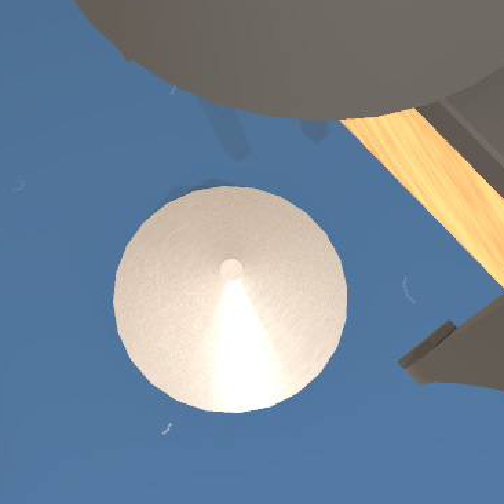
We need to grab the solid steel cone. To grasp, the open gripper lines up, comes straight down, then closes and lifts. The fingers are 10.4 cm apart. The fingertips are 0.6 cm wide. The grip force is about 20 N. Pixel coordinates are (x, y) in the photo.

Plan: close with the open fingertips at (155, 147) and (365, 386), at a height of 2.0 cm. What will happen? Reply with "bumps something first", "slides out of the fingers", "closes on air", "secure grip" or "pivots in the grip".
slides out of the fingers
